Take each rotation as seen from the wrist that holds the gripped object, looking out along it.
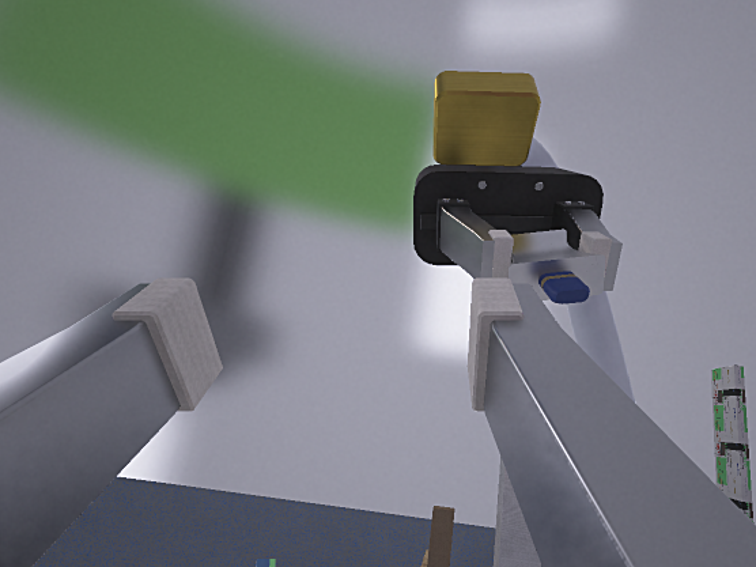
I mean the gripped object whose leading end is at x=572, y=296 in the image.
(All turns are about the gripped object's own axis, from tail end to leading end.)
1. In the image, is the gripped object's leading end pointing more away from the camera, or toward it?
toward
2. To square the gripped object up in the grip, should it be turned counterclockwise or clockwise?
counterclockwise
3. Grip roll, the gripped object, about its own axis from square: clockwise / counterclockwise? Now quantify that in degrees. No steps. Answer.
clockwise, 7 deg
